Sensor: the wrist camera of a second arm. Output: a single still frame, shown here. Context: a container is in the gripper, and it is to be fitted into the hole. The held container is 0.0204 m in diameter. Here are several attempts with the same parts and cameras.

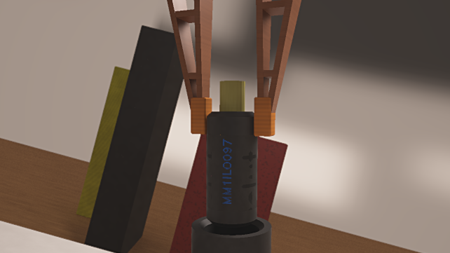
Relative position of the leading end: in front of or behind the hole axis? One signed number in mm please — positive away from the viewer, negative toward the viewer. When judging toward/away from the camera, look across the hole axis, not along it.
0.0
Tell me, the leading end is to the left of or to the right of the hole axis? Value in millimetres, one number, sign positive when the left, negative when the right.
0.0
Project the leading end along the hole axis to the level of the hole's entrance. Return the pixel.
(231, 224)
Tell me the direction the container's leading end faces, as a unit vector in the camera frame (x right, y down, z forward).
[-0.01, 1.00, 0.03]
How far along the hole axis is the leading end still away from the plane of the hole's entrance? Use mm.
1.2 mm

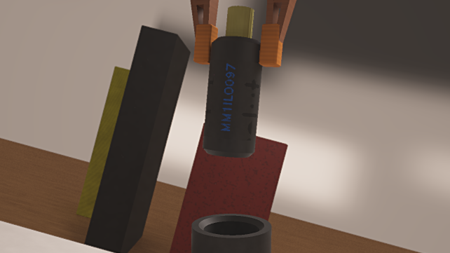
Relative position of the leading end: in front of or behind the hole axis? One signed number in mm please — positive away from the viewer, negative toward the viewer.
-4.6
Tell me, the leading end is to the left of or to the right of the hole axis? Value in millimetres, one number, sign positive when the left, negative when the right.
+1.5
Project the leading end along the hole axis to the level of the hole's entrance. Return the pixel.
(227, 228)
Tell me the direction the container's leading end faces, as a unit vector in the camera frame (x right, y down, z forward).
[-0.09, 1.00, 0.02]
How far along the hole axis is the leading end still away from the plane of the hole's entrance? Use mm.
29.0 mm

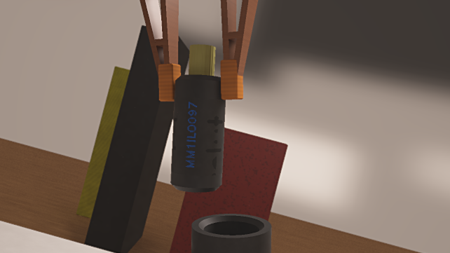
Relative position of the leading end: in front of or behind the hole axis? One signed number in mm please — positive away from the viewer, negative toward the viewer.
-1.0
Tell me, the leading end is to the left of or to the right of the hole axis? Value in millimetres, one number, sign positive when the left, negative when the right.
+14.4
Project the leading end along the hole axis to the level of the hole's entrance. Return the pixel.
(195, 225)
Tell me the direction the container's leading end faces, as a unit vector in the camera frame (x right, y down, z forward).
[-0.05, 1.00, 0.01]
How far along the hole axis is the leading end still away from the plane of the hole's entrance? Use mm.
15.0 mm

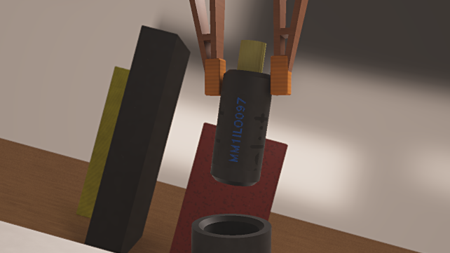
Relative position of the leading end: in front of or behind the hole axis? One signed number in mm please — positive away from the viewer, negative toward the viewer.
+2.4
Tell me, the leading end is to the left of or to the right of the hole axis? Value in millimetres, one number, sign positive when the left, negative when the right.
-1.0
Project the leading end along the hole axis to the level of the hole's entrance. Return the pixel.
(234, 222)
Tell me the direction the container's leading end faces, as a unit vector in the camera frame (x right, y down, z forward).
[-0.13, 0.99, 0.07]
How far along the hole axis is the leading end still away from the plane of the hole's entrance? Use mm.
17.4 mm

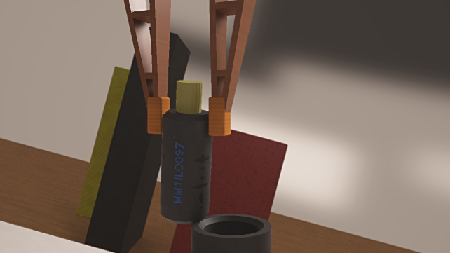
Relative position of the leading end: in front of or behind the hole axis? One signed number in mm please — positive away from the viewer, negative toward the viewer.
+7.8
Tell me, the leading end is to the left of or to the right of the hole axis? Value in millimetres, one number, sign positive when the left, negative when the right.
+19.5
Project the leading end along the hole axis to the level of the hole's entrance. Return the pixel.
(184, 219)
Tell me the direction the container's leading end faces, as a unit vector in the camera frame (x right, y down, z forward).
[-0.06, 0.98, 0.19]
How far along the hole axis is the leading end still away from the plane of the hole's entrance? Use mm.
1.8 mm

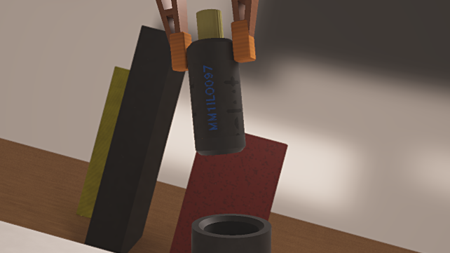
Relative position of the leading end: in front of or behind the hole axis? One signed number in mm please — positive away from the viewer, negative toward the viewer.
-0.4
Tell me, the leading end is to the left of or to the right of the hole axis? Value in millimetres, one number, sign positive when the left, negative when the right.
+4.4
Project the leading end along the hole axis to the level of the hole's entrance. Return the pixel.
(220, 224)
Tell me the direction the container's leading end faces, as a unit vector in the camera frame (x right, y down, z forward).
[0.09, 1.00, 0.00]
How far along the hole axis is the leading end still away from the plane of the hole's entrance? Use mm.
29.2 mm

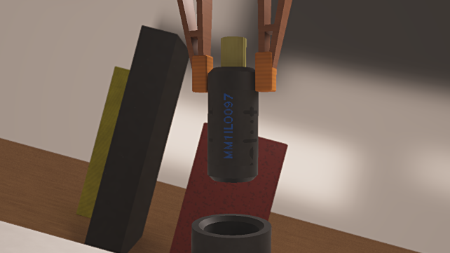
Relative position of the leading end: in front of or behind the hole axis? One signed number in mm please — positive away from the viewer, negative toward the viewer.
+0.8
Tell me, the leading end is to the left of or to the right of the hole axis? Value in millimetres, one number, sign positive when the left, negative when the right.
-0.3
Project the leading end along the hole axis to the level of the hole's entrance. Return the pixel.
(232, 224)
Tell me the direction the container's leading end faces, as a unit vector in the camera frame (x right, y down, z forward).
[-0.01, 1.00, 0.03]
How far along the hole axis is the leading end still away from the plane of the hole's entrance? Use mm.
18.5 mm

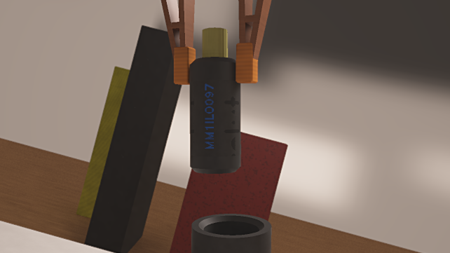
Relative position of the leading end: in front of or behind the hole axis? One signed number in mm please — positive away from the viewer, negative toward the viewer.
-0.5
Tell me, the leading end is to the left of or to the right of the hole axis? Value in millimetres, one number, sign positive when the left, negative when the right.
+6.6
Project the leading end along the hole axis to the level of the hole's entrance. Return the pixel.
(215, 224)
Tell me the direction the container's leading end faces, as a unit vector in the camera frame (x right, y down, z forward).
[0.00, 1.00, -0.01]
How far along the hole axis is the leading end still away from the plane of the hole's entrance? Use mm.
21.8 mm
